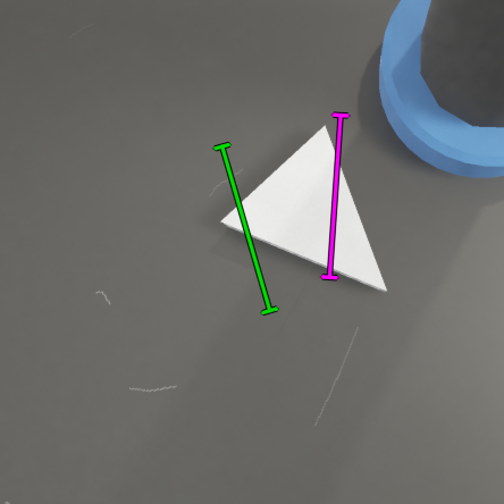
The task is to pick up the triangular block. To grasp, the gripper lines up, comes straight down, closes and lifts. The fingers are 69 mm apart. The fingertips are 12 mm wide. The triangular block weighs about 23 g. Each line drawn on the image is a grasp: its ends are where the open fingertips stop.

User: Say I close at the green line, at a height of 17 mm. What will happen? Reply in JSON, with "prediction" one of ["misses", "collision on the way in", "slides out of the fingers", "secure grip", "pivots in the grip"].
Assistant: {"prediction": "misses"}
